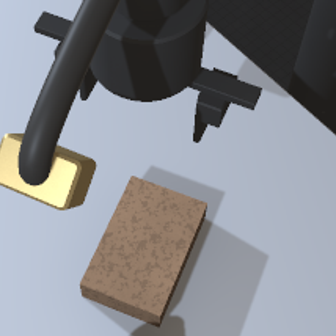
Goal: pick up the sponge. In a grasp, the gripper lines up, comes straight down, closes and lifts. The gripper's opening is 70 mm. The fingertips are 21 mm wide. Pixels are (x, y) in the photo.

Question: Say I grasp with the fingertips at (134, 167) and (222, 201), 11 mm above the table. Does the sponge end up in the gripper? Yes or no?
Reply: No
